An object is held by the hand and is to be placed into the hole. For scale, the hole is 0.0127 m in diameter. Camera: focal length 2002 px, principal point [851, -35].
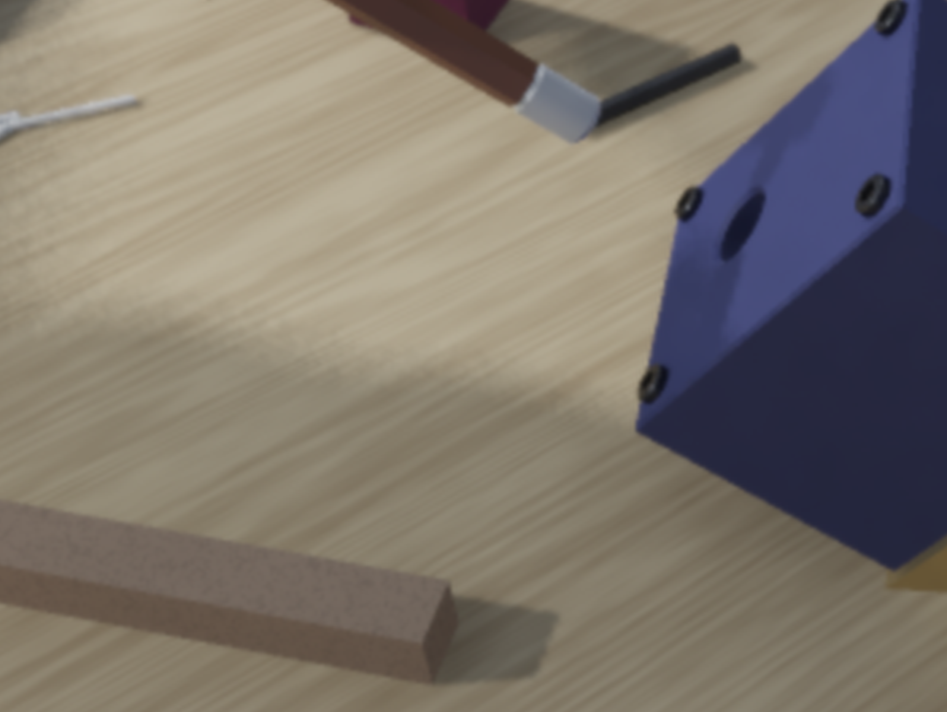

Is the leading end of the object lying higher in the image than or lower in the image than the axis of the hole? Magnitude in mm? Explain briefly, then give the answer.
Leading end at [589, 123], hole at [738, 224]
Gap along the axis ≈ 30.3 mm
Pushed straight in, it lands at [742, 215]
Its miss has a component of 9.4 px toward the top of the picture
Scale that way ≈ 6.19 px/mm
Offset = 9.4 / 6.19 = 1.5 mm
Answer: Higher, 1.5 mm

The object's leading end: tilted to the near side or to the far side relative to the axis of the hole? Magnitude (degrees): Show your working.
If it were straight, the object would be seen about 75° from end-on
It's seen about 75° from end-on
Its rear end leans 75 - 75 = 0°
Answer: 0 deg

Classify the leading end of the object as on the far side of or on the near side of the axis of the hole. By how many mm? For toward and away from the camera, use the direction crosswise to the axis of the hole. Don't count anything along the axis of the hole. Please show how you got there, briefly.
Leading end at [589, 123], hole at [738, 224]
Gap along the axis ≈ 30.3 mm
Pushed straight in, it lands at [742, 215]
Its miss has a component of 1.2 px to the far side
Scale that way ≈ 2.15 px/mm
Offset = 1.2 / 2.15 = 0.6 mm
Answer: Far side, 0.6 mm
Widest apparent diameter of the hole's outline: 79 px
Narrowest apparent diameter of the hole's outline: 27 px
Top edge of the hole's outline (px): [759, 190]
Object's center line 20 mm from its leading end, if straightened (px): [482, 59]
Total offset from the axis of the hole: 1.6 mm
